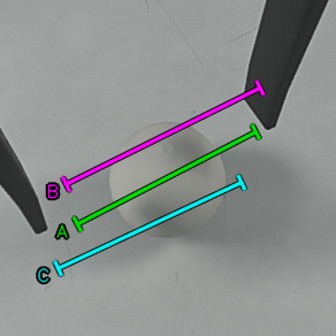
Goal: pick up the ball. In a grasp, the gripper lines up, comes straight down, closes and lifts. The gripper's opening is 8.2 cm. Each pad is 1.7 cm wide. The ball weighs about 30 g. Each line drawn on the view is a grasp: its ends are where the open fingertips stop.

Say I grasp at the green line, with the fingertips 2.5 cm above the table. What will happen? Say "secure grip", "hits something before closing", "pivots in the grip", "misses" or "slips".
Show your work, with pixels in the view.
Open fingertips: (77, 224) and (255, 131)
Way in: clear.
The fingers overlap it by 2.1 cm from their tips.
Width at the pads: 4.4 cm
Once gripped, the pads press on it about 10° from head-on.
Weight: about 30 g
Center of mass: (167, 180), 0.1 cm horizontally from the middle of where it's gripped
The pads can hold that.
Answer: secure grip
